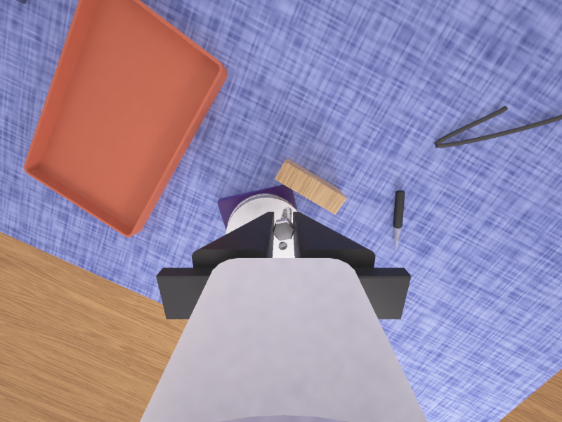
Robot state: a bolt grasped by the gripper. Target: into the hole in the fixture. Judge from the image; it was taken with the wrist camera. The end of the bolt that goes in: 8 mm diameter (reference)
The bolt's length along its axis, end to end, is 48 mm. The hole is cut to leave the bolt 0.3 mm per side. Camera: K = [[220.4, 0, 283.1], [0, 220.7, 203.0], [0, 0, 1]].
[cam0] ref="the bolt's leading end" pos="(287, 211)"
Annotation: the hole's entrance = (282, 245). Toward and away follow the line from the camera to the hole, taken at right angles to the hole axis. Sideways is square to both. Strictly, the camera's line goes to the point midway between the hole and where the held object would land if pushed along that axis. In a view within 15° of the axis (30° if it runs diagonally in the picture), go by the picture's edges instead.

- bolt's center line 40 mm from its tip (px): (284, 227)
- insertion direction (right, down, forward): [-0.17, -0.21, 0.96]
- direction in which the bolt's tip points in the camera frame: [0.07, -0.22, 0.97]
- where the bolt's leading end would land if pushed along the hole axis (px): (283, 206)

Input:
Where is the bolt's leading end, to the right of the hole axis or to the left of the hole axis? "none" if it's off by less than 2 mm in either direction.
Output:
right

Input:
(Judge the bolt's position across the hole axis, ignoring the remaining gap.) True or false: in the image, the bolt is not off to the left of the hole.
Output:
True

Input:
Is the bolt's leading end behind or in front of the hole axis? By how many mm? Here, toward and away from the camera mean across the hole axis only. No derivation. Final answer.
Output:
in front, 33.3 mm

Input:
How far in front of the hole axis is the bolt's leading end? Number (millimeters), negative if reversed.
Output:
33.3

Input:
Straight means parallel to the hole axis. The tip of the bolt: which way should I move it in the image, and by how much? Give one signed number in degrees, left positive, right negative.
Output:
12.4°

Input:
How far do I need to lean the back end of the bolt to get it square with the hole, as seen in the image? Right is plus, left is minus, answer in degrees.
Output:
12.4°
